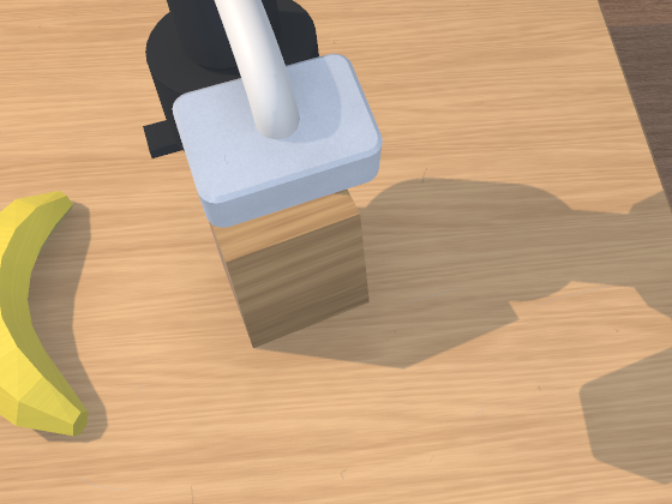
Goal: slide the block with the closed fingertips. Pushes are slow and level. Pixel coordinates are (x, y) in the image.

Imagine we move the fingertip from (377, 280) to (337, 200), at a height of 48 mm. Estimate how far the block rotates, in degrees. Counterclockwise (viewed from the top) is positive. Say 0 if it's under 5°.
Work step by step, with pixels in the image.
In the image, it goes mostly up.
The center of mass is at (285, 241). Projected to the push's height, it's at (281, 222).
The push's line passes right of the center of mass.
Pushing up, right of the center of mass, turns it counterclockwise.
Answer: 39
